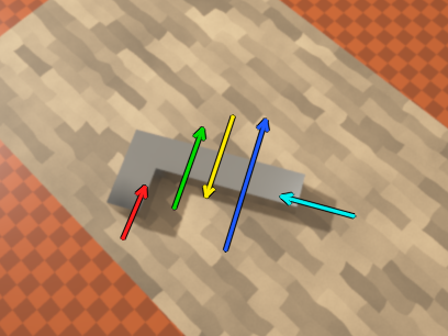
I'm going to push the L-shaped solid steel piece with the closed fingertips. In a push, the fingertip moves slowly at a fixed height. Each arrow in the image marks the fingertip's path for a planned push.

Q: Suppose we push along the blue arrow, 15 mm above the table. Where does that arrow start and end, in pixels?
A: From (225, 249) to (265, 120)

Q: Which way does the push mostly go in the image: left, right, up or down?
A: up

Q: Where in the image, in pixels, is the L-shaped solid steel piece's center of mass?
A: (199, 175)

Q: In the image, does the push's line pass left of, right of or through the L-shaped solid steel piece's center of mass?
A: Right of it

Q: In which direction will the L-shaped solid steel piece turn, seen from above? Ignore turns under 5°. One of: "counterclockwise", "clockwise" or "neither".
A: counterclockwise
